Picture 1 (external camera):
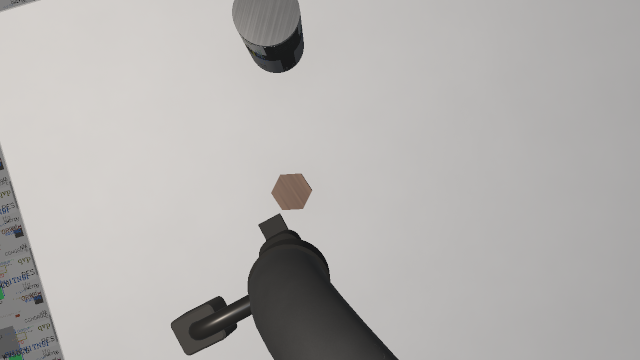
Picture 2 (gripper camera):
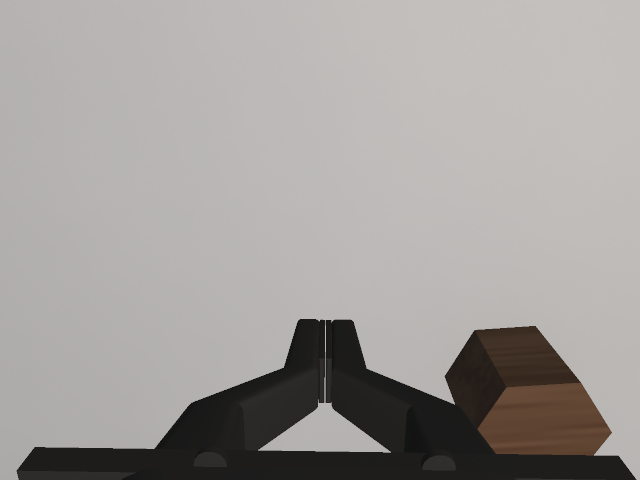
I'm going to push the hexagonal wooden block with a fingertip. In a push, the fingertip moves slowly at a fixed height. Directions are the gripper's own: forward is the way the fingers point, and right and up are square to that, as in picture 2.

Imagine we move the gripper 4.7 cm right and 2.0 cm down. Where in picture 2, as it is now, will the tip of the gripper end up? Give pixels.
(494, 405)

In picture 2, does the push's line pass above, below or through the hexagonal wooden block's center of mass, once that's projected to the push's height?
Through it

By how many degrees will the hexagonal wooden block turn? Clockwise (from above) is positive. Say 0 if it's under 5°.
0

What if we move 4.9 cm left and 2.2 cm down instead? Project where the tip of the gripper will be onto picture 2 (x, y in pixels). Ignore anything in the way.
(153, 406)

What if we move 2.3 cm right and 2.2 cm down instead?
(407, 408)
